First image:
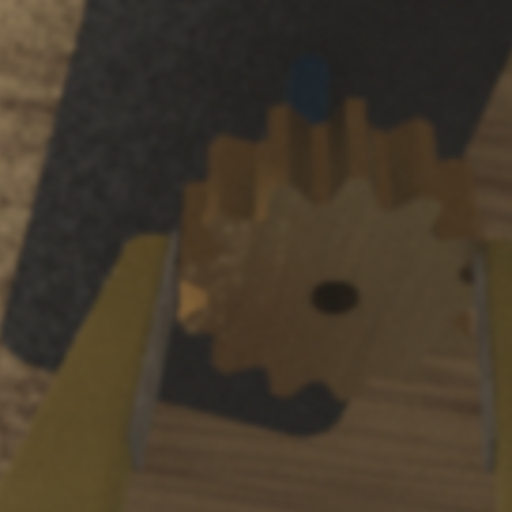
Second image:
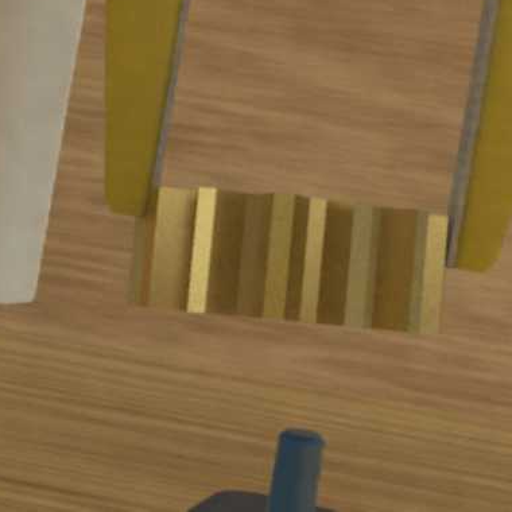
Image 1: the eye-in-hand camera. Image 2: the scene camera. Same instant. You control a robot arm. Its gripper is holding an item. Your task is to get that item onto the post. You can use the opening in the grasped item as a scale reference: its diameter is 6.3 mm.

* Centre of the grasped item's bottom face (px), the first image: (332, 218)
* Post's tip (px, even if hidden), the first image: (300, 164)
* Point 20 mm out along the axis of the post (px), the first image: (290, 250)
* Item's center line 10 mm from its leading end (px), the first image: (333, 272)
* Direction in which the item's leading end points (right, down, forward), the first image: [-0.05, -0.70, 0.72]
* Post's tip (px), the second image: (303, 432)
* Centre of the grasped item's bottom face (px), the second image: (282, 320)
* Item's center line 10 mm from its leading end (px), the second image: (290, 240)
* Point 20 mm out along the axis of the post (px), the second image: (329, 277)
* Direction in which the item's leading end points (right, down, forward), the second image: [-0.09, 0.99, -0.10]
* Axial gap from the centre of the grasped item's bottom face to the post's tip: 14 mm
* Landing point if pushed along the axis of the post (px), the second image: (264, 427)
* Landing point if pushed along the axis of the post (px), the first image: (336, 160)
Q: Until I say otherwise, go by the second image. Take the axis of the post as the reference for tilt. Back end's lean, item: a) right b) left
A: b
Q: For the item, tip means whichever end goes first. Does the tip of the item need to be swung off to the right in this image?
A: No.
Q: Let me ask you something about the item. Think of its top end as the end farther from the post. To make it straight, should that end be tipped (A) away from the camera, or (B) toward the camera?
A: B
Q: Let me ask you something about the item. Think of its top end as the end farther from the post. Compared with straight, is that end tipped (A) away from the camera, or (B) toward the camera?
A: A
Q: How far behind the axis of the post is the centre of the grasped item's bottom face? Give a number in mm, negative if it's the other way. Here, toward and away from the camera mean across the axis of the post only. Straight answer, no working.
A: -1
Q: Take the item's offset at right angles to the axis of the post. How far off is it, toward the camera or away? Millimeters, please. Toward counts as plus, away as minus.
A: +1 mm
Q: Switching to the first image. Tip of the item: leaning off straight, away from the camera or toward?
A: Toward
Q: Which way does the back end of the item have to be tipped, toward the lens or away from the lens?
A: Toward the lens
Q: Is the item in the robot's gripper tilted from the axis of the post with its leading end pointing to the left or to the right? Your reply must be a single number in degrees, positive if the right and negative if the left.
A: -4
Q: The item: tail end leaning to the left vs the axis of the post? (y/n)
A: No
